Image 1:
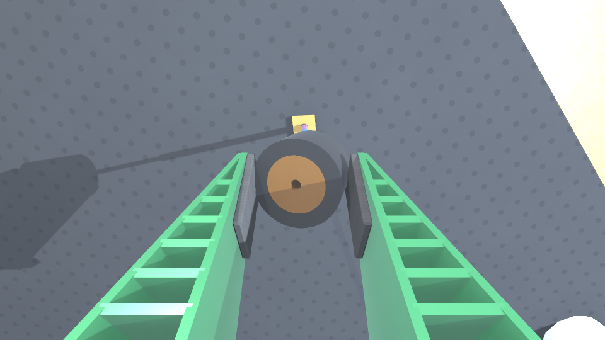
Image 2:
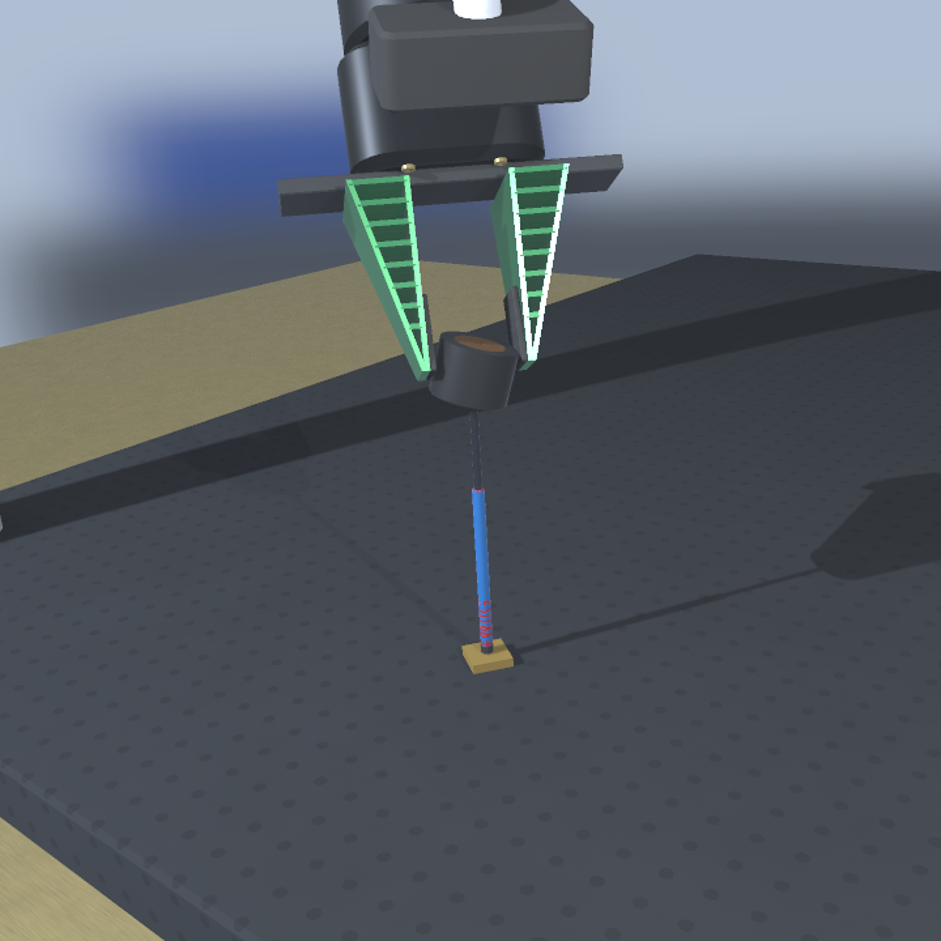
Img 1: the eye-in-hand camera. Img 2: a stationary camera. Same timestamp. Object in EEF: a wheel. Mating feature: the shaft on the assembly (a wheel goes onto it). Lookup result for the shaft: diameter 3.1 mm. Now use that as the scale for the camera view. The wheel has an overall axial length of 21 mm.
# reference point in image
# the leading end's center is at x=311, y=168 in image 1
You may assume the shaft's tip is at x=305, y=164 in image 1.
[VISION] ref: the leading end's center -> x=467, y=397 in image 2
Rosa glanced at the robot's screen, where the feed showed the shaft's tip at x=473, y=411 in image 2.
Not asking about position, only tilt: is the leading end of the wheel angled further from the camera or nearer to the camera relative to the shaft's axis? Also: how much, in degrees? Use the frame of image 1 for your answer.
3.1° further
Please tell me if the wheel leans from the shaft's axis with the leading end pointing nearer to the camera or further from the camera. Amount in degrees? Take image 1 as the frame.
3.1° further
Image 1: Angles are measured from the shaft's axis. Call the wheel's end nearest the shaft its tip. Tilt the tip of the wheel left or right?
Left
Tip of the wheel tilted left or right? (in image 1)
Right
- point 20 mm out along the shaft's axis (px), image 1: x=306, y=181
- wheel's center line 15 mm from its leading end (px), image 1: x=300, y=179
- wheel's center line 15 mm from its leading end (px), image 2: x=476, y=359
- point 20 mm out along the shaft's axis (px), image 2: x=470, y=359
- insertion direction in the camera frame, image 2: [0.05, 0.93, 0.35]
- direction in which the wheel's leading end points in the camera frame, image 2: [-0.22, 0.92, 0.33]
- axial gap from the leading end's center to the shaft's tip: 5.6 mm
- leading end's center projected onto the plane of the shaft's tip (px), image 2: x=468, y=412
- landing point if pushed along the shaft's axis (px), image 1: x=311, y=164
